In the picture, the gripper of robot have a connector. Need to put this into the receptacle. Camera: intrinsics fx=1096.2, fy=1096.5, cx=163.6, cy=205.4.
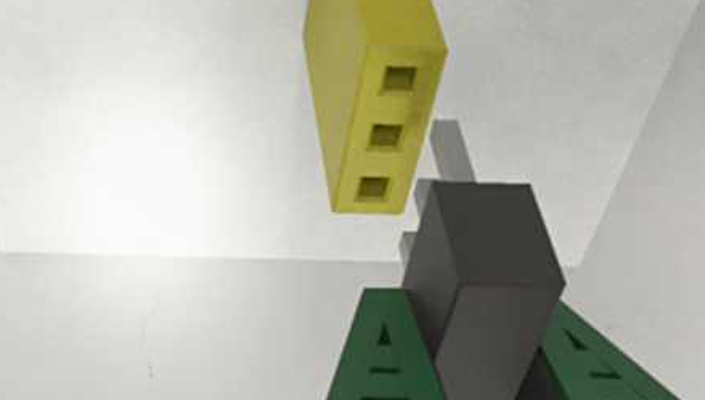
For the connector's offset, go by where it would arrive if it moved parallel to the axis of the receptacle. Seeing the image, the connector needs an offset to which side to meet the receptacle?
The left
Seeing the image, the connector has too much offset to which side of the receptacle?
The right
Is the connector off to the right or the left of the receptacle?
It's off to the right.
